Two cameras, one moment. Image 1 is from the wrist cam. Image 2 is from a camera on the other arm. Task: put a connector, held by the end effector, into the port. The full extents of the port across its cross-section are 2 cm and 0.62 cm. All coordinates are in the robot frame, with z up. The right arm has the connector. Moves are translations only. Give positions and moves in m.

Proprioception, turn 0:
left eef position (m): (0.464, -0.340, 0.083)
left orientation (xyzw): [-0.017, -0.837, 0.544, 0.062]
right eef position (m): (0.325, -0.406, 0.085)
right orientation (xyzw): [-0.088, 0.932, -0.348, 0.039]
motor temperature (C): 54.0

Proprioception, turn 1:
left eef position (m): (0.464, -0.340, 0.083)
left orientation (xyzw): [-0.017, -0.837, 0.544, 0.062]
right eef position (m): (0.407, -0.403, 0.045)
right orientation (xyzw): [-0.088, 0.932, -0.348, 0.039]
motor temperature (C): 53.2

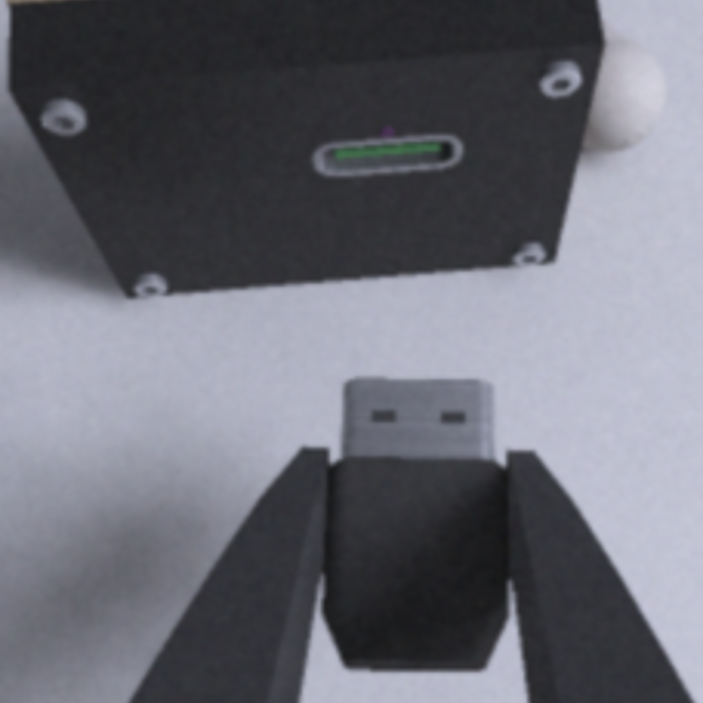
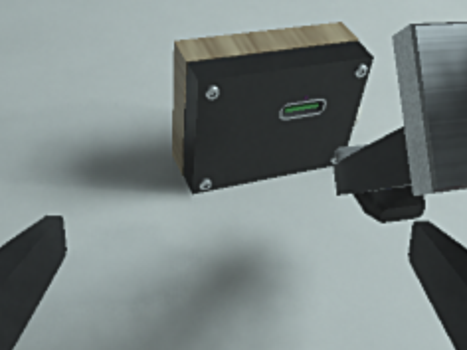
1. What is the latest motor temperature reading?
53.2 C

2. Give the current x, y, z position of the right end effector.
(0.407, -0.403, 0.045)
